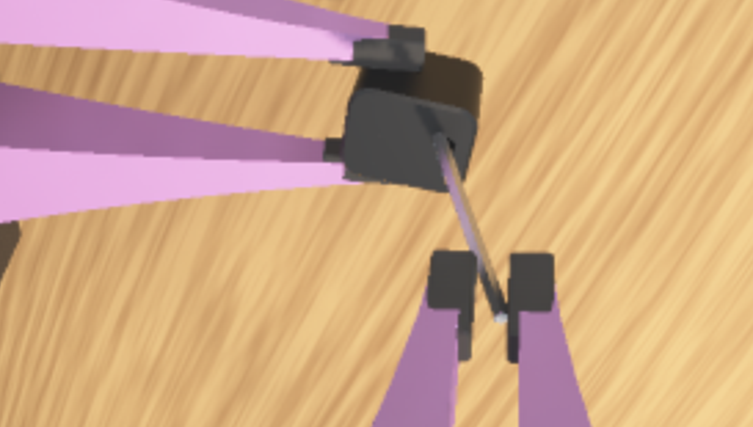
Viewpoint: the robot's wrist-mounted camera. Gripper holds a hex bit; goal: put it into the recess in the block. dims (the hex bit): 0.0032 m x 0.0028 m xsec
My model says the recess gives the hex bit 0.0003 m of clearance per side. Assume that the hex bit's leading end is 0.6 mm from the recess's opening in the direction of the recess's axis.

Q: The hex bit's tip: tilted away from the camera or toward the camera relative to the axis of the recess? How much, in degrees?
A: toward, 1°
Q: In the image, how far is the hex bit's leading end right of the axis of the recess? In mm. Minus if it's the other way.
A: -1.7
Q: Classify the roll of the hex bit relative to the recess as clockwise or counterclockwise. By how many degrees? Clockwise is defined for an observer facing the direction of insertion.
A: Hard to tell from this view: probably between 13° clockwise and 38° counterclockwise. A closer look or another angle would help.
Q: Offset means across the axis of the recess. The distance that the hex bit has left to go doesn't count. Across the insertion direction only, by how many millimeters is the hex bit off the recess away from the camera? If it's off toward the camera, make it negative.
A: -2.2 mm
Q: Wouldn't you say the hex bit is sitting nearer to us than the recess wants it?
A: Yes
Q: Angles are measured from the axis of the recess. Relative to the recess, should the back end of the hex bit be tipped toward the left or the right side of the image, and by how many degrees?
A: Toward the left side, 18 degrees
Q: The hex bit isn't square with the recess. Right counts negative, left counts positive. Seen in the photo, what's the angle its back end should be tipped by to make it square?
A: 18°
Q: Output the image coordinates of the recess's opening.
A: (445, 146)
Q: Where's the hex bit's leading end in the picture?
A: (438, 137)
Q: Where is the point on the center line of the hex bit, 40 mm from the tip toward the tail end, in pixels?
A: (489, 282)
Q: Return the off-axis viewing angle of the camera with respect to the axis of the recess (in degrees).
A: 36°
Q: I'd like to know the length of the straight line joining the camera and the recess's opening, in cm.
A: 17.5 cm
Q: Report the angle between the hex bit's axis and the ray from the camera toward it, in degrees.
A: 41°
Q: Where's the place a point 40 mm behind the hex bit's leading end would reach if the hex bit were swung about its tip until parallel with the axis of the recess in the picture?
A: (414, 275)
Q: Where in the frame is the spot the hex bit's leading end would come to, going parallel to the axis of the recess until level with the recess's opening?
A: (438, 136)
